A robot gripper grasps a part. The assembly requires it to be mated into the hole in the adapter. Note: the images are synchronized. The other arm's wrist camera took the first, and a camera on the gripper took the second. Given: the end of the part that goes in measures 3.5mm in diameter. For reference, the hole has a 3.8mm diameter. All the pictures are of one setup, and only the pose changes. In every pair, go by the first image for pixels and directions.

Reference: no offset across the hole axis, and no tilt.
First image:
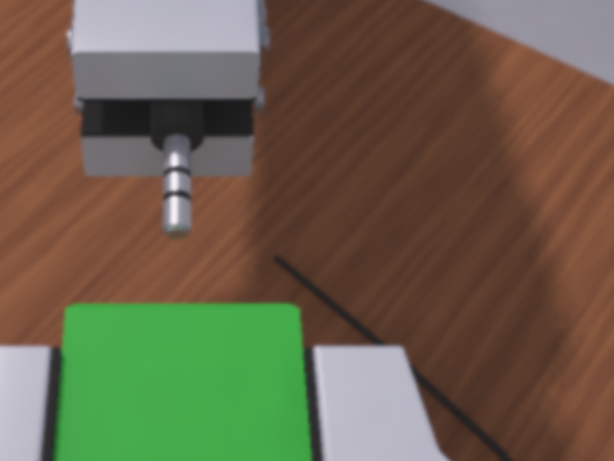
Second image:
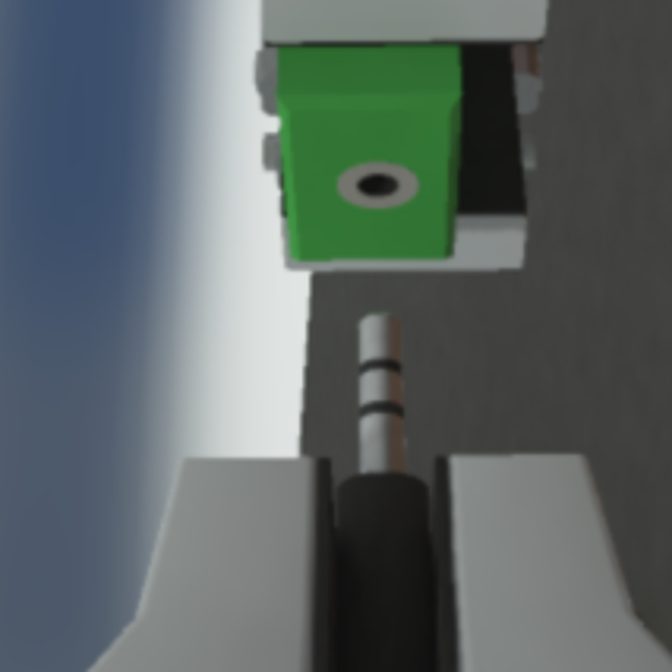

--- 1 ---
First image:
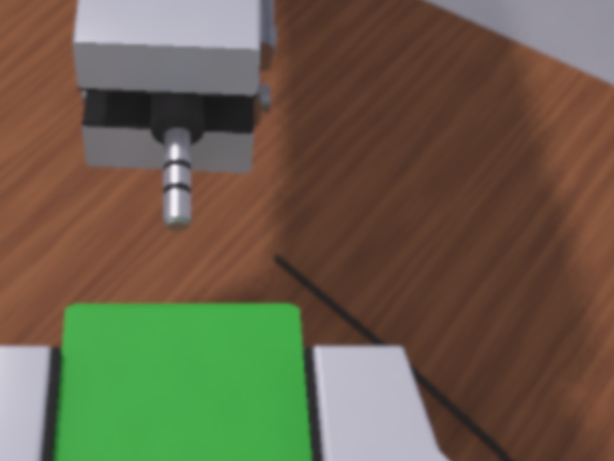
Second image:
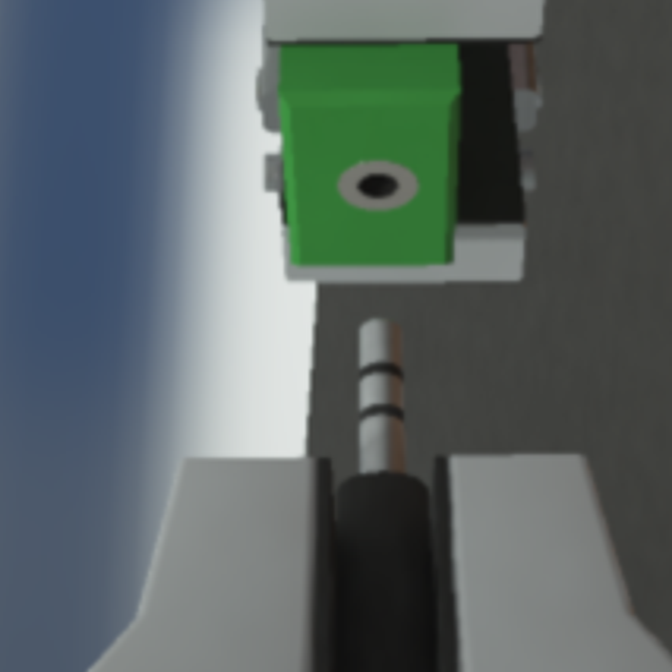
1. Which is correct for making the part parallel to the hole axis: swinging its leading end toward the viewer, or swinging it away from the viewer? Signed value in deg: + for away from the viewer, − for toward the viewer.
0
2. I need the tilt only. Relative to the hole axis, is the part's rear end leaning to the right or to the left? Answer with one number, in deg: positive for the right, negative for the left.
0

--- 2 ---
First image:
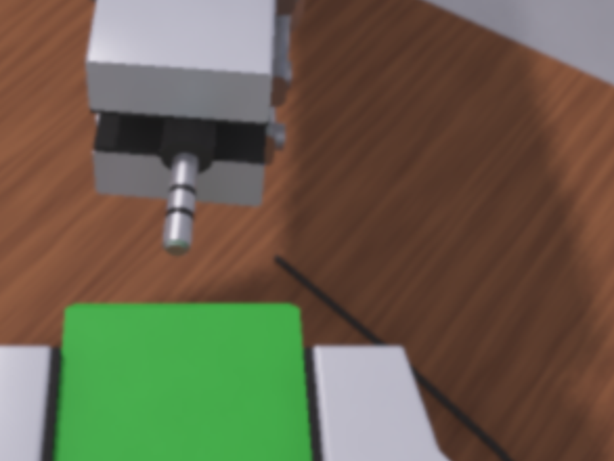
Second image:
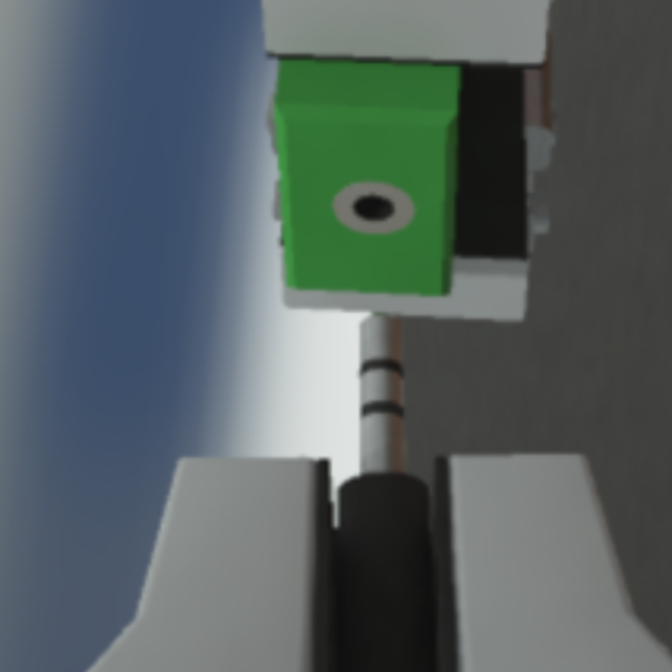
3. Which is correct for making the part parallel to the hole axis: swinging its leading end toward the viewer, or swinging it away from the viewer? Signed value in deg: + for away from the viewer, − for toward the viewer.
4
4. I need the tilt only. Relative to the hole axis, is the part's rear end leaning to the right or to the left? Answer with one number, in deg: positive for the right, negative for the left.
5
